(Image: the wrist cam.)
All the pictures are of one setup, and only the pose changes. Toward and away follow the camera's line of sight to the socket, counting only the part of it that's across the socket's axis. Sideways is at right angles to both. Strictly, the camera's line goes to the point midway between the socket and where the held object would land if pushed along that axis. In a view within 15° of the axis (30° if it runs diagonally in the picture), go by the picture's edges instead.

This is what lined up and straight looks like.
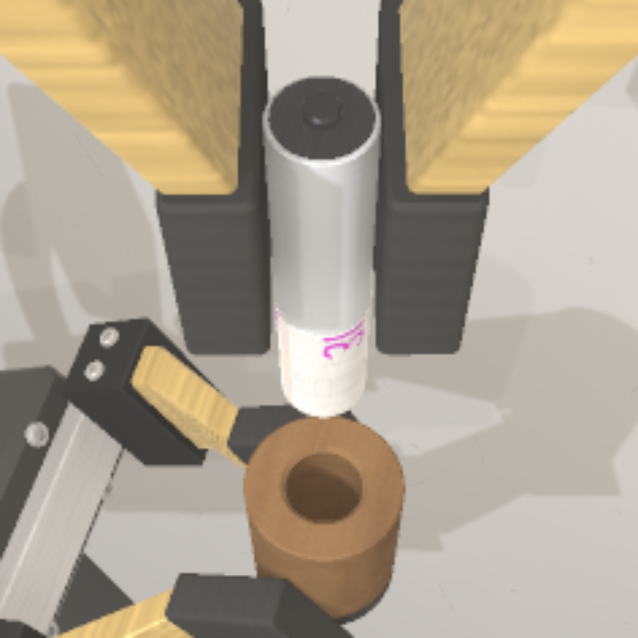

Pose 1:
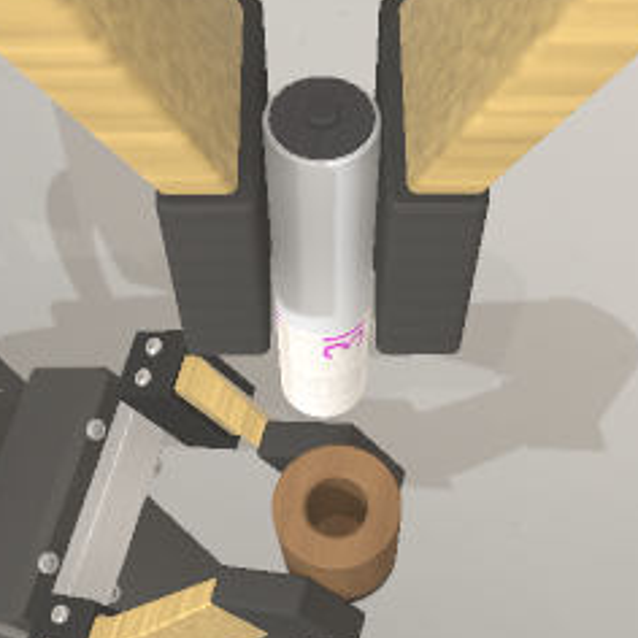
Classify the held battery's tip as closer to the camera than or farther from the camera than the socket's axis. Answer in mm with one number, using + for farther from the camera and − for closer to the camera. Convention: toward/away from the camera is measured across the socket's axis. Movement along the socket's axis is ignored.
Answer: -5.0

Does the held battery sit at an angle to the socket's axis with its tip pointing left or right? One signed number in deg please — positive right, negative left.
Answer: -2.4

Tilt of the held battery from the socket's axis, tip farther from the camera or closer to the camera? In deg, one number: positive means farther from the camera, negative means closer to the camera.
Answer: -7.4
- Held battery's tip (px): (323, 382)
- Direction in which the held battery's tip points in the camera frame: [0.00, 0.39, 0.92]
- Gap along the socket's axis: 66.5 mm

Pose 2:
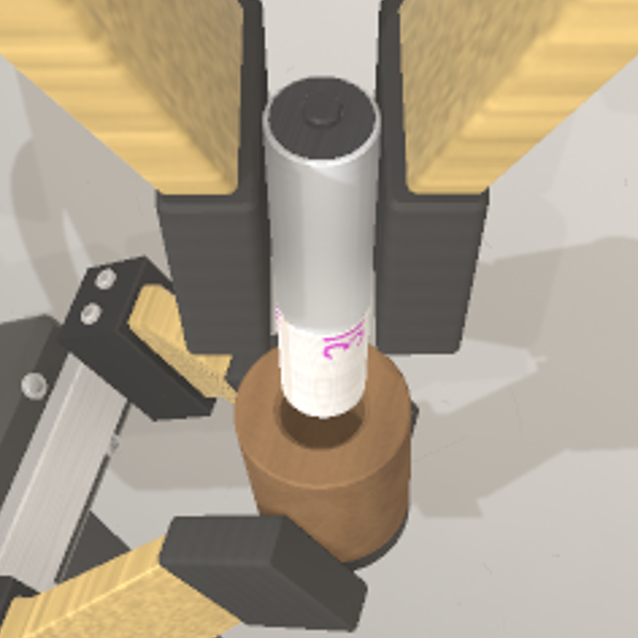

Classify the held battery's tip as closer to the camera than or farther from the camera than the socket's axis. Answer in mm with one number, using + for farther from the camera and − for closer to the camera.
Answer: -3.0

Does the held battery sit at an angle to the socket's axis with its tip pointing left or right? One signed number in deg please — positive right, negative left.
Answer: -3.4

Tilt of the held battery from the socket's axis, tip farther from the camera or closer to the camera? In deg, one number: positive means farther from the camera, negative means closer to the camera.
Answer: 0.6
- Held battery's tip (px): (323, 382)
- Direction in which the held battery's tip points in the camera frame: [0.00, 0.39, 0.92]
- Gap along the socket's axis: 10.9 mm

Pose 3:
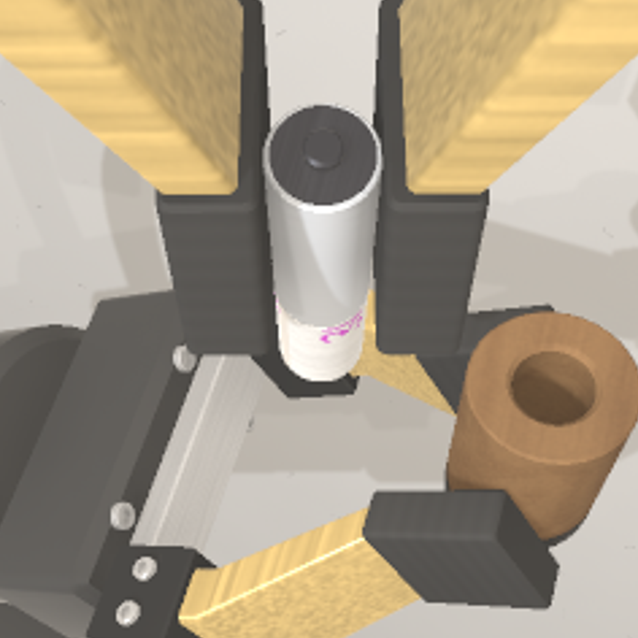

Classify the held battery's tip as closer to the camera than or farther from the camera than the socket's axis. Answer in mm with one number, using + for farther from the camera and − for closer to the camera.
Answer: -7.1

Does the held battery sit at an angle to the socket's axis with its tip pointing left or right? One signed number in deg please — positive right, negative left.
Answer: -2.9

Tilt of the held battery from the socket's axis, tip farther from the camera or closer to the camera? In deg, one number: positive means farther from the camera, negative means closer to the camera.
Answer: 11.9
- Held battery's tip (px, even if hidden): (321, 343)
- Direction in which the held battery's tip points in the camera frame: [-0.01, 0.19, 0.98]
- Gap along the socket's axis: 11.4 mm

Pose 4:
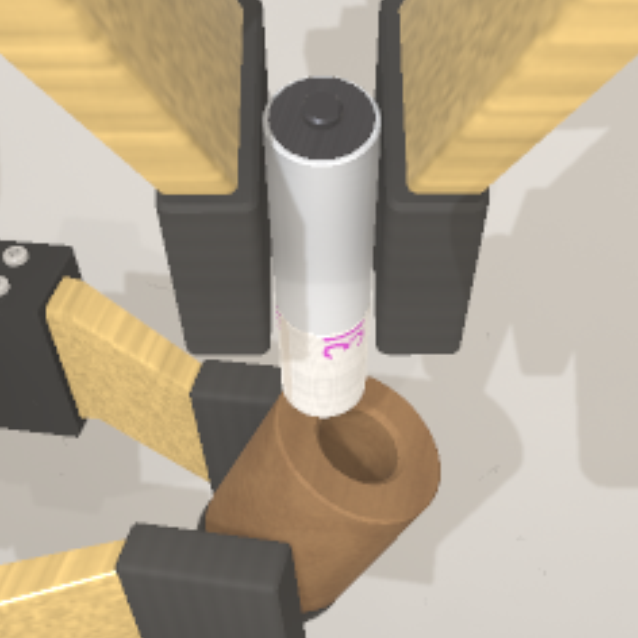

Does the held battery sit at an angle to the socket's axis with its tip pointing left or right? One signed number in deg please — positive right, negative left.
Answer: 17.1

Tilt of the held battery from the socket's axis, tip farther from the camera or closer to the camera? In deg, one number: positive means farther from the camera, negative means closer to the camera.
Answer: 20.6
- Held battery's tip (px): (323, 382)
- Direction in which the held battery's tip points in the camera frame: [0.00, 0.39, 0.92]
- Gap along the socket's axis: 5.5 mm

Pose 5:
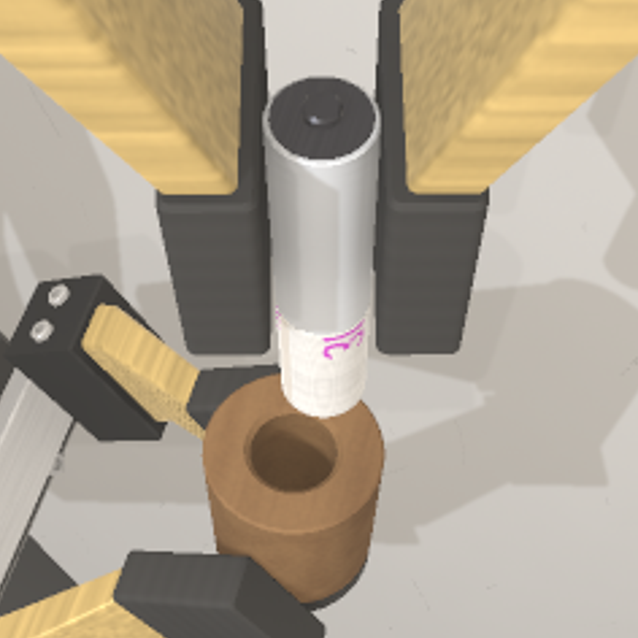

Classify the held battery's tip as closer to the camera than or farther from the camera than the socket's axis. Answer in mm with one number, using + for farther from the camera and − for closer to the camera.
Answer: 3.9

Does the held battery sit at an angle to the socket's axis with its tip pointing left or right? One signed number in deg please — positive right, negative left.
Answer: 1.8

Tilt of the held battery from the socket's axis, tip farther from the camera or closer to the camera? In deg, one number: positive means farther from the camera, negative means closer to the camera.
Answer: 0.5
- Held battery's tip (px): (323, 382)
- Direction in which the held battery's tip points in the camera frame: [0.00, 0.39, 0.92]
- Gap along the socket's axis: 10.4 mm

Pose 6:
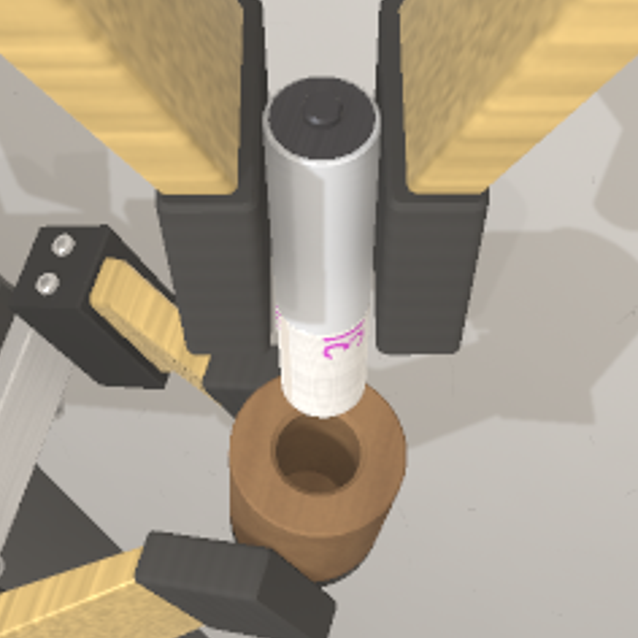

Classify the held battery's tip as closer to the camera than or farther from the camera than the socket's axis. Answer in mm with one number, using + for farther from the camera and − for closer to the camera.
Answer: 4.2

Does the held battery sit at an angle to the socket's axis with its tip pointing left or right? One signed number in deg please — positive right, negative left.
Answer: 6.0

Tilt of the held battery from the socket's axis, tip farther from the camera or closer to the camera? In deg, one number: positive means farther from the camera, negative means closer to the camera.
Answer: -6.6
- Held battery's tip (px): (323, 382)
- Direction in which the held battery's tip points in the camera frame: [0.00, 0.39, 0.92]
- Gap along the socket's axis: 12.5 mm

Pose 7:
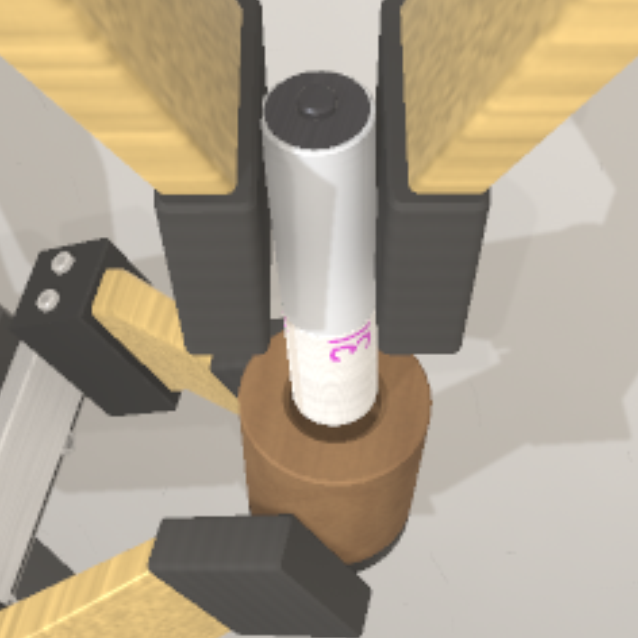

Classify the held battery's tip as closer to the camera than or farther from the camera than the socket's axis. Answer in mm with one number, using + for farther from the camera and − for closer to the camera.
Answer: 0.5

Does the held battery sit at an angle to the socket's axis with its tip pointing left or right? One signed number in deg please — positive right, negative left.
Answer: 3.8

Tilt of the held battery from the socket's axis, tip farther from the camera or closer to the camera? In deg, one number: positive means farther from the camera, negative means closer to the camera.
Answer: -2.7
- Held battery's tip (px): (334, 391)
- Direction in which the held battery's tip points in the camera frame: [0.04, 0.44, 0.90]
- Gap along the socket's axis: 0.5 mm
